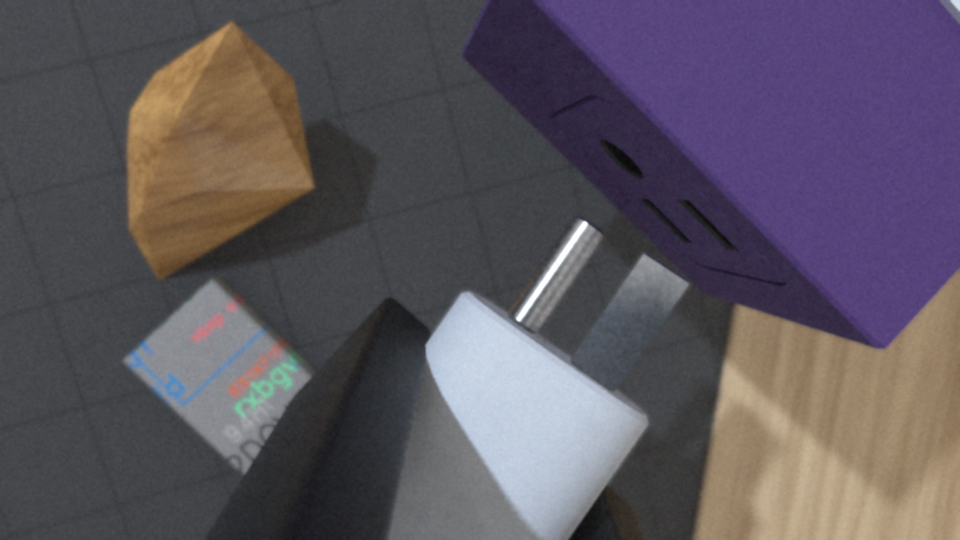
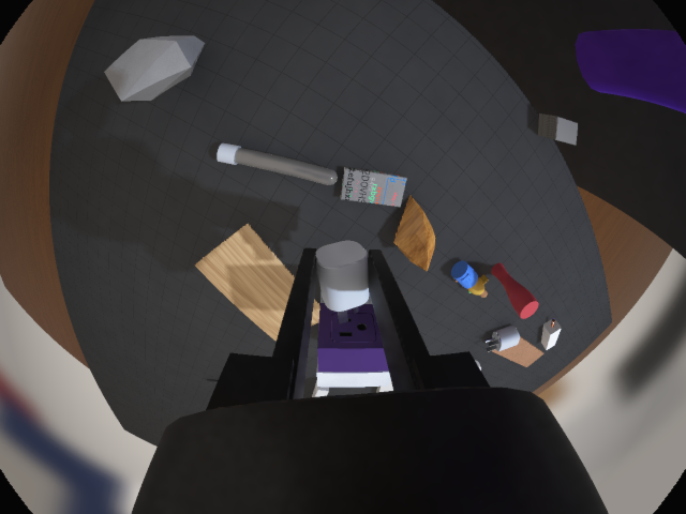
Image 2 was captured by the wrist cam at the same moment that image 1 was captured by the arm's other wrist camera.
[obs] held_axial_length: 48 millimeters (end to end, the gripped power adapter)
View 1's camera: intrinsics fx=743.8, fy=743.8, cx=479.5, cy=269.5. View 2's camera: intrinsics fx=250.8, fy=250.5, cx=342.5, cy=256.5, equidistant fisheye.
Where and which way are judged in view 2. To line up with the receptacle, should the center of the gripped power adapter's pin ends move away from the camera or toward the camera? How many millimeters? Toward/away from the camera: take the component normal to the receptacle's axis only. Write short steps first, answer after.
View 2: tip at x=347, y=313, receptacle at x=353, y=326
View 1: tip at x=628, y=248, receptacle at x=655, y=193
Let g be the gap along the axis, d the offset away from view 2's camera, and s the offset to the right in view 2
s ≈ -4.8 mm
In view 2 it looks 8.3 mm out along the axis: 0.67 g + 0.74 d + 0.02 s = 8.3
In view 1 it looks 7.4 mm out along the axis: 0.97 g + 0.22 d - 0.09 s = 7.4
Solving: g = 5.8 mm, d = 6.1 mm
Answer: Toward, 6.1 mm

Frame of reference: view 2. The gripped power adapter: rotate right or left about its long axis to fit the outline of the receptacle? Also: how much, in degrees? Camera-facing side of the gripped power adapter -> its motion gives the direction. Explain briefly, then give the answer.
Across its tip, its midline runs from x=335, y=317 to x=358, y=310
Matched to the receptacle, that would run from x=335, y=314 to x=359, y=312
So it's rolled about 19° right
Answer: Left, 19 degrees

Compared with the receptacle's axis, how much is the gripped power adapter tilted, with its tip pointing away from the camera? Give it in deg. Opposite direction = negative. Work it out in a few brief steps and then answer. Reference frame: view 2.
Tip at x=347, y=313
30 mm back along its center line: x=343, y=278
If it were straight, that would be at x=350, y=278
The difference has a component of 0.7 px toward the camera
At about 1.0 px/mm, that's 0.7 / 1.0 = 0.7 mm
Its rear end leans asin(0.7 / 30) = 1° that way, so its tip points away from the camera
Answer: 1

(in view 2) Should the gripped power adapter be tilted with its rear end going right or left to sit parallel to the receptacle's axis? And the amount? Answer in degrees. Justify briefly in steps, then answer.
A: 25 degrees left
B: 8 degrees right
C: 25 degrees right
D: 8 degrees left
Tip at x=347, y=313
30 mm back along its center line: x=343, y=278
If it were straight, that would be at x=350, y=278
The difference has a component of 6.9 px left
At about 1.68 px/mm, that's 6.9 / 1.68 = 4.1 mm
Its rear end leans asin(4.1 / 30) = 8° that way, so its tip points right
Answer: B

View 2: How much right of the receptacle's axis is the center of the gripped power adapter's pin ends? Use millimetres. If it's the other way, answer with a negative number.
-4.8

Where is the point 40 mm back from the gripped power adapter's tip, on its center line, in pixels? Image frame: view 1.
x=451, y=504

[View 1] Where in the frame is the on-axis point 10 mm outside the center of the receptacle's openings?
x=599, y=255

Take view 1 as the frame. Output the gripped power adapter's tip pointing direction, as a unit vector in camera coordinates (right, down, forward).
[0.57, -0.82, -0.01]

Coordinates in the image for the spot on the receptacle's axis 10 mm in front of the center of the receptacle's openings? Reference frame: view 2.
x=354, y=316

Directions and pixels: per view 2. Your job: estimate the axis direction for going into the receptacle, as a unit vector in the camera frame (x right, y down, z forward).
[-0.05, 0.85, 0.53]

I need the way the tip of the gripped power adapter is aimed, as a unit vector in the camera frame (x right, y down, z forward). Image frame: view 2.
[0.09, 0.84, 0.53]

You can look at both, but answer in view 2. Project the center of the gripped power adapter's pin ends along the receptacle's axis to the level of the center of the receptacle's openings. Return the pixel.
x=346, y=319

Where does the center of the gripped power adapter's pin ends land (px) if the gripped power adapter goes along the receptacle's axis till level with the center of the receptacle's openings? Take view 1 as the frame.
x=659, y=215

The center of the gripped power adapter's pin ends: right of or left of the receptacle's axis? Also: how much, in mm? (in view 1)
Right, 2.1 mm

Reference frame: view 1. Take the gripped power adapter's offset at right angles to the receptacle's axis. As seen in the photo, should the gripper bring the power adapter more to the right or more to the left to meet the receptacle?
It should bring it more to the left.
